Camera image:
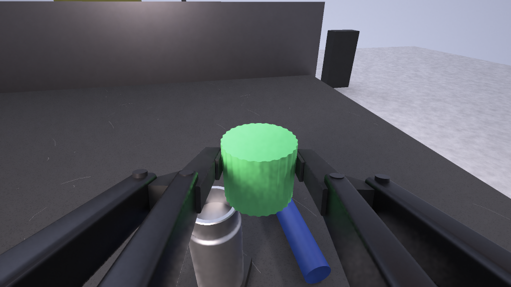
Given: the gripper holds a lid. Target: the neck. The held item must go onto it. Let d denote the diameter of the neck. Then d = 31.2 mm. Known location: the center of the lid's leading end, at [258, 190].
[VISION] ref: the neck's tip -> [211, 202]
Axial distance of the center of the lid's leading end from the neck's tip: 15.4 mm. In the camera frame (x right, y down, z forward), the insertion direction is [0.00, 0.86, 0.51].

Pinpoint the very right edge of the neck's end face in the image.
[236, 200]

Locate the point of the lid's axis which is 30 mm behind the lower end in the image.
[259, 141]

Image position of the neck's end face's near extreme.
[210, 223]

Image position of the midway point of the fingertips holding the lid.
[258, 156]

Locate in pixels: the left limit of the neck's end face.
[185, 205]

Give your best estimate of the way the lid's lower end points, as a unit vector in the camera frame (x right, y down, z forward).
[0.00, 0.86, 0.51]

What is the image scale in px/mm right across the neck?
1.7

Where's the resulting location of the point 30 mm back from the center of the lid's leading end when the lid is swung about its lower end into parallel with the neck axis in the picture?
[259, 141]

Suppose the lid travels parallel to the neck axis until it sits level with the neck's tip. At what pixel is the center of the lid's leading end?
[258, 211]

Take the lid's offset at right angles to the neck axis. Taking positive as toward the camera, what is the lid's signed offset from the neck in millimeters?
+9.8 mm

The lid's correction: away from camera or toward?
Away from the camera.

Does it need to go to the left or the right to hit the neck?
left

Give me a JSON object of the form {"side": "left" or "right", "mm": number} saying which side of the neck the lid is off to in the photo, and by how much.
{"side": "right", "mm": 26.5}

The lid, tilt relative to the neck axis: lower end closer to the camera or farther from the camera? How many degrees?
0°

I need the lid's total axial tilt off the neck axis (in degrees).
0°
